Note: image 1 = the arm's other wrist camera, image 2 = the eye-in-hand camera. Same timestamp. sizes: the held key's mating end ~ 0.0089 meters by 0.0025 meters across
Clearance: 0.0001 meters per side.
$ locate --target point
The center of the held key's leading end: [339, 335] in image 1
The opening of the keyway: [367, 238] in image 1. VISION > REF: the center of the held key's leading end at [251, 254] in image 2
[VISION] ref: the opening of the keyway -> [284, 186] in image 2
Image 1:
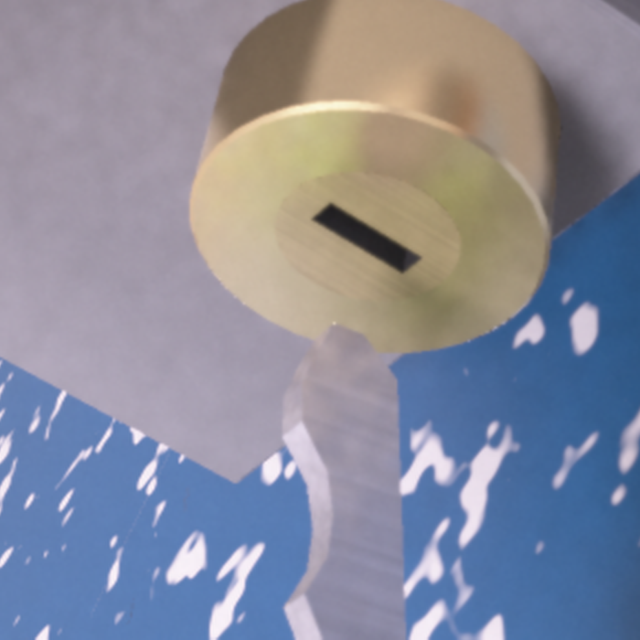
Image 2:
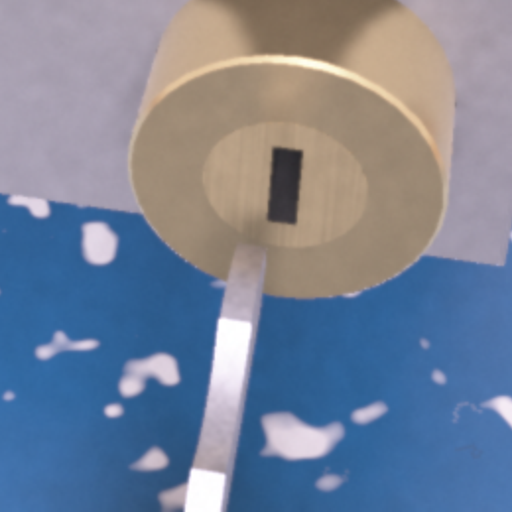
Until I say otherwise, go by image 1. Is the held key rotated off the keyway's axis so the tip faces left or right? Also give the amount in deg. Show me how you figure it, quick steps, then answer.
Tip at [339, 335]
20 mm back along its center line: [342, 577]
If it were straight, that would be at [298, 558]
The difference has a component of 46.7 px right
At about 14.39 px/mm, that's 46.7 / 14.39 = 3.2 mm
Its back end leans asin(3.2 / 20) = 9° that way, so its tip points left
=> 9° left

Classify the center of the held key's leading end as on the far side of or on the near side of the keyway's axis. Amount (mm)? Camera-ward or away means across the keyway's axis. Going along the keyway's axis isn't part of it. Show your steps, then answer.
Image 1: tip at [339, 335], keyway at [367, 238]
Image 2: tip at [251, 254], keyway at [284, 186]
Let g be the gap along the axis, d the offset away from image 1's camera, and s the offset to the right in image 1
s ≈ -0.8 mm
In image 1 it looks 7.7 mm out along the axis: 0.74 g + 0.67 d = 7.7
In image 2 it looks -1.7 mm across the axis (right is positive): -0.84 d + 0.54 s = -1.7
Solving: g = 9.0 mm, d = 1.5 mm
=> 1.5 mm to the far side

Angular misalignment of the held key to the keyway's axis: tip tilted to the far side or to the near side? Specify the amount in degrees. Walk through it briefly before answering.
If it were straight, the held key would be seen about 51° from end-on
It's seen about 57° from end-on
Its back end leans 57 - 51 = 6° to the far side, so its tip points to the near side
=> 6° to the near side

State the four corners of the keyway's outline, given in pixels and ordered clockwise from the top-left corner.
[310, 219], [330, 201], [423, 257], [403, 273]

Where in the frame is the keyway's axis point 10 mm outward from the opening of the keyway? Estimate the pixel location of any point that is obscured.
[349, 335]

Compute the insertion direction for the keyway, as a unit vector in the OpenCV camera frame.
[0.15, -0.66, 0.74]

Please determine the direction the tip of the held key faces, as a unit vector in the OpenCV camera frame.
[-0.01, -0.74, 0.67]

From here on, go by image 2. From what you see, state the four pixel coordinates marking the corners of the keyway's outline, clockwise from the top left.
[272, 145], [303, 149], [296, 225], [266, 220]

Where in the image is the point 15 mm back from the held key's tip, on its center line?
[223, 407]

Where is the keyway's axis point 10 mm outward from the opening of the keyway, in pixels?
[270, 264]

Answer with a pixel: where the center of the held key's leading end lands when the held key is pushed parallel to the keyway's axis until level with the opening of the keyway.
[265, 184]

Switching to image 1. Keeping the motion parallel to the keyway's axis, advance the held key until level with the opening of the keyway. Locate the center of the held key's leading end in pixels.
[355, 249]
